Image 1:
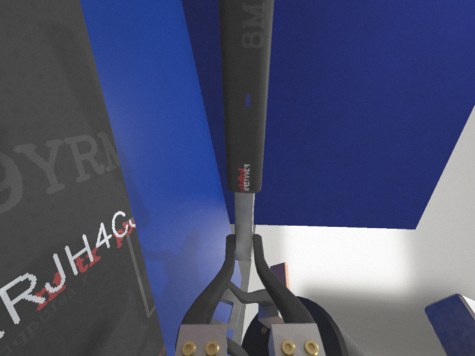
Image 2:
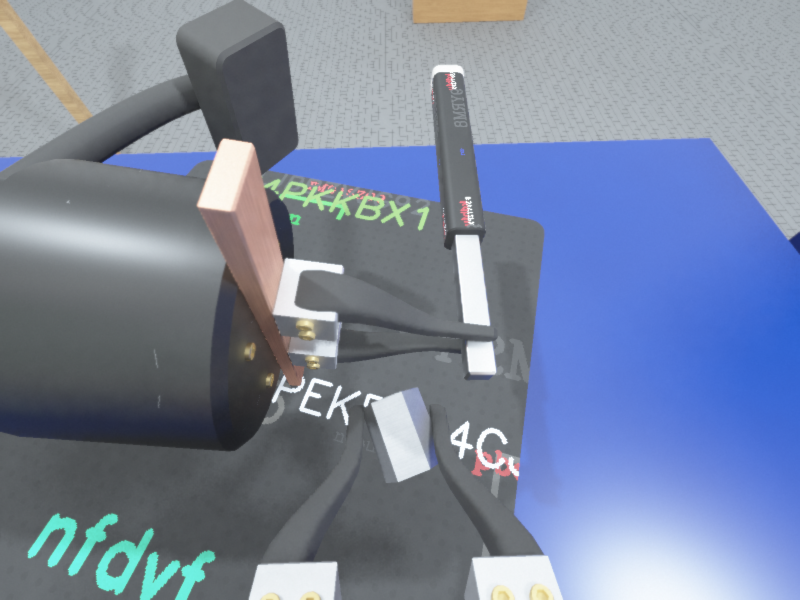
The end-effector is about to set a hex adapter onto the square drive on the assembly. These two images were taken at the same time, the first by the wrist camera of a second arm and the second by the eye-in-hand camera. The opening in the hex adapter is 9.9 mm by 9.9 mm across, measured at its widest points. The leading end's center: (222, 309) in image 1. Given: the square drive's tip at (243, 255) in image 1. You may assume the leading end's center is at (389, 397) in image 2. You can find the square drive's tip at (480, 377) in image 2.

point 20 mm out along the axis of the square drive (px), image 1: (243, 273)
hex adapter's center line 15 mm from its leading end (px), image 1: (222, 311)
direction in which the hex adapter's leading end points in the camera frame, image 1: [0.05, -0.55, -0.83]
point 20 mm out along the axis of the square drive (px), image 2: (487, 440)
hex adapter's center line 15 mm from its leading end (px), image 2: (404, 440)
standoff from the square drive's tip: 5 mm
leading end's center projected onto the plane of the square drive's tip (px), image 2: (389, 384)
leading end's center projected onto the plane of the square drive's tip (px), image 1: (221, 305)

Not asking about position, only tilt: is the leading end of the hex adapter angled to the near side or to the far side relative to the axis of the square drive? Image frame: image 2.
near side

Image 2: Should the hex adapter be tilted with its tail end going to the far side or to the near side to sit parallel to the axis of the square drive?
near side

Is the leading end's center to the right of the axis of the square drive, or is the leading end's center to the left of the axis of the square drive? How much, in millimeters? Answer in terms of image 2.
32 mm left

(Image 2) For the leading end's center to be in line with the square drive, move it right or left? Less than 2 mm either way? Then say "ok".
right

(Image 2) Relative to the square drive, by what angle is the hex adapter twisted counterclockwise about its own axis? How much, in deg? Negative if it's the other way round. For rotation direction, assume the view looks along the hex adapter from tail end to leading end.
9

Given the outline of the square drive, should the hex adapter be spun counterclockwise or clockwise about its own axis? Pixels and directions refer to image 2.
clockwise

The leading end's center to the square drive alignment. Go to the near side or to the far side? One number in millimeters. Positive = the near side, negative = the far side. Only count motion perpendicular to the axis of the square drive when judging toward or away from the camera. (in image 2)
5

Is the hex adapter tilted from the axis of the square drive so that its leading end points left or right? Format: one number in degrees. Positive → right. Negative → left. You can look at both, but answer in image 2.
-19

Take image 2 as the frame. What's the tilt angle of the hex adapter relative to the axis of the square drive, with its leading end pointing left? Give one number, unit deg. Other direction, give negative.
19
